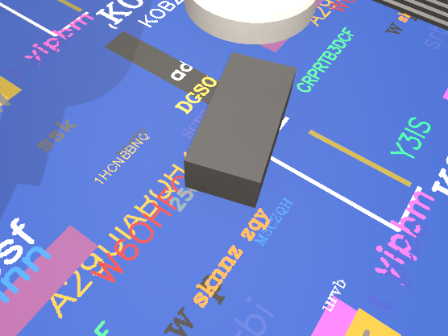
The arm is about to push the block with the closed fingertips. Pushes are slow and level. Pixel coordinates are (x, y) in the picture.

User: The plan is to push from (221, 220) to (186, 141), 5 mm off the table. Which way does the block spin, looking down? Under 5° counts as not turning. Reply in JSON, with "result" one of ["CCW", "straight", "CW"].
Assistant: {"result": "CW"}
